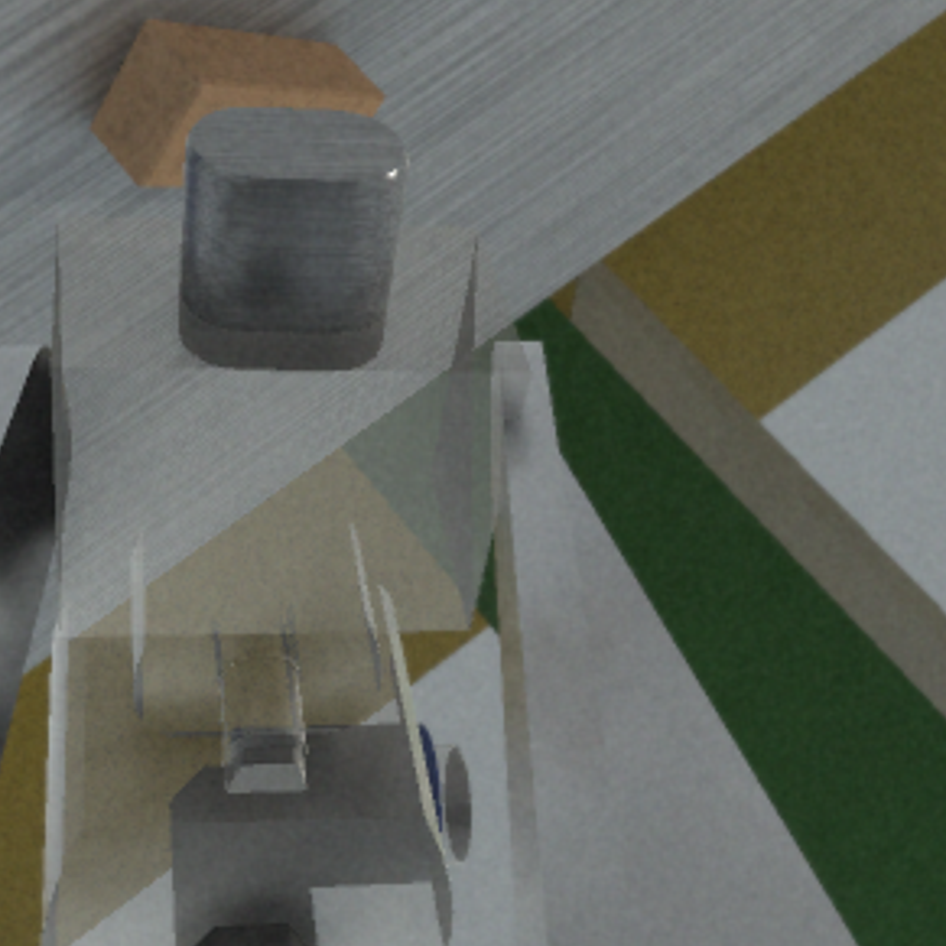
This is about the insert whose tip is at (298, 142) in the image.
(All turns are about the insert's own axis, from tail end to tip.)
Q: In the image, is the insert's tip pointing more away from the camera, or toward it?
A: Toward
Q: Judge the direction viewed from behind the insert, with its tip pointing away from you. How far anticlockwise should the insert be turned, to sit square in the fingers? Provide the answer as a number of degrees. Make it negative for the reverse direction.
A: 9
